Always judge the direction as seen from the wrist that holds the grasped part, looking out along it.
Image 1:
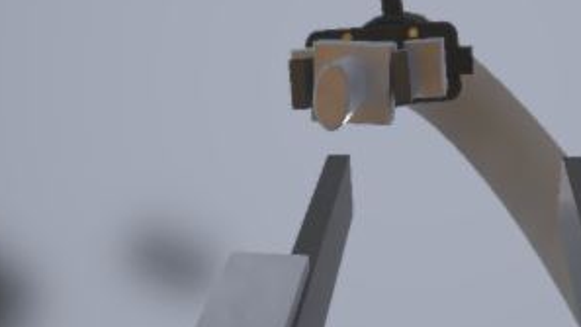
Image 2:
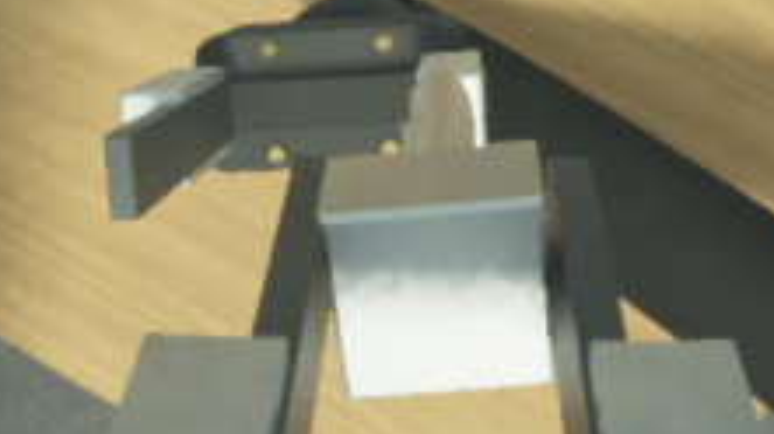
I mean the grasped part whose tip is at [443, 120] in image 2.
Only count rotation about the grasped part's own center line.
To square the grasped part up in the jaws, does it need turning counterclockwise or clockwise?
clockwise

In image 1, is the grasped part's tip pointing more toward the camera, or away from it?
toward
